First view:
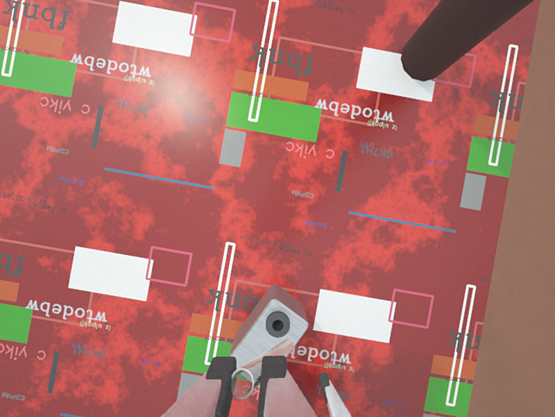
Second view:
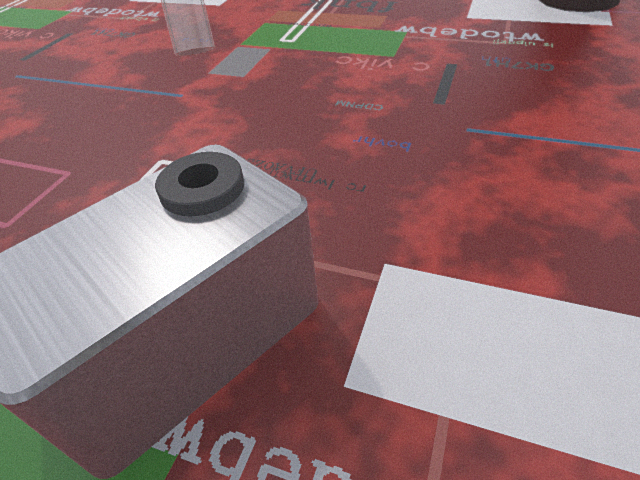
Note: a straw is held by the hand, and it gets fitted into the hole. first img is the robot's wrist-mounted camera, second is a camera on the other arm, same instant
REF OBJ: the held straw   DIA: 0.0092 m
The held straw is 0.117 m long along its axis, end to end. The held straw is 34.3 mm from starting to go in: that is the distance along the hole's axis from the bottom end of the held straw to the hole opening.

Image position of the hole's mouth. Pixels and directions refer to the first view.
[277, 325]
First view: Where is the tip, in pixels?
[287, 345]
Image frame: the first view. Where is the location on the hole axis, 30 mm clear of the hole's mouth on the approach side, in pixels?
[278, 344]
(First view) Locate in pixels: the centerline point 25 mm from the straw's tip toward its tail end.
[283, 349]
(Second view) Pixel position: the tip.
[195, 51]
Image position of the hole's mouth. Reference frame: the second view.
[198, 175]
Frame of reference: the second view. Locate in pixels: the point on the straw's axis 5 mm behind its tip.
[189, 28]
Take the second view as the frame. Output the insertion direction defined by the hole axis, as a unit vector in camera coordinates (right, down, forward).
[0.07, 0.70, 0.71]
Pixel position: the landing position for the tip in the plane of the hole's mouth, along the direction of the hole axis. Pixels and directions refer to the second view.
[227, 172]
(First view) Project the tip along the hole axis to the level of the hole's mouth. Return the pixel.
[285, 323]
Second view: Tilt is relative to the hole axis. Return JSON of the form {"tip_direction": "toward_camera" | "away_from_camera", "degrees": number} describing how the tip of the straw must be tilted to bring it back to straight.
{"tip_direction": "away_from_camera", "degrees": 28}
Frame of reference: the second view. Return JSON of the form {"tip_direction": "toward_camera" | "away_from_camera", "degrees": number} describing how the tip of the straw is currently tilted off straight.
{"tip_direction": "toward_camera", "degrees": 28}
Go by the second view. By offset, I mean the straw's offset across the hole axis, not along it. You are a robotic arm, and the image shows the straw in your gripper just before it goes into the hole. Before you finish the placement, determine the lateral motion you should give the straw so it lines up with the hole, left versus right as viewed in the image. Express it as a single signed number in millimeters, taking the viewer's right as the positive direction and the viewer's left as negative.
-8.0 mm
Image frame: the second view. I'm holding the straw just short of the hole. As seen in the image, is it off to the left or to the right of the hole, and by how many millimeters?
To the right, 8.0 mm
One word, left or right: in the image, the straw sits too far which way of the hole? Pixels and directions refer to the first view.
right
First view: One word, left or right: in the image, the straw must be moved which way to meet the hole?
left
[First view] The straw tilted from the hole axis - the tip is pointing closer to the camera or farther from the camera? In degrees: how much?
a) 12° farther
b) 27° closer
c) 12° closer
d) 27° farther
d
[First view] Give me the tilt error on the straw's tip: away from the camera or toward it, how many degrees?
Away from the camera, 27°
